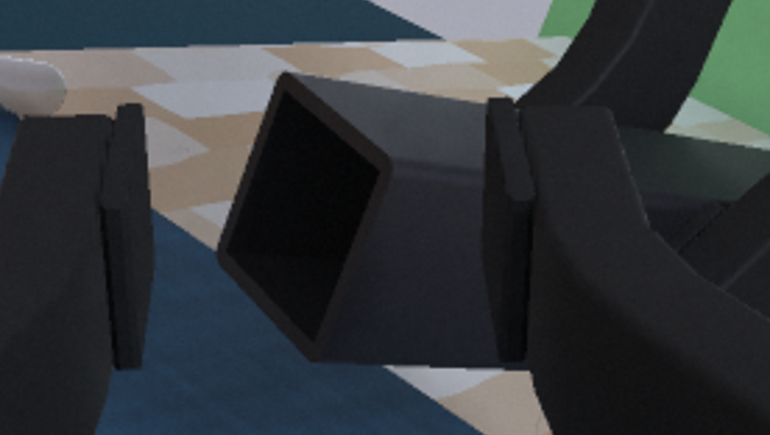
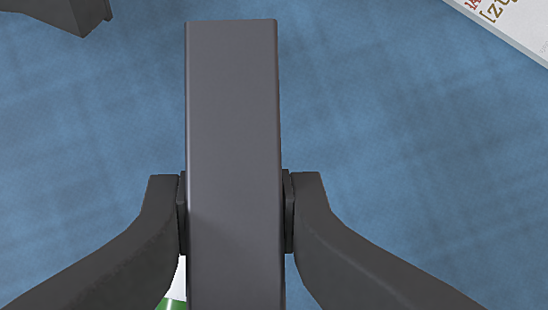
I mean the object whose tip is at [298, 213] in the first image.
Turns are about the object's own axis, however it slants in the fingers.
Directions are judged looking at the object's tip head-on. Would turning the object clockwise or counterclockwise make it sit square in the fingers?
Counterclockwise
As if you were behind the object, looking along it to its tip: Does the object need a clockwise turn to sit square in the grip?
Yes
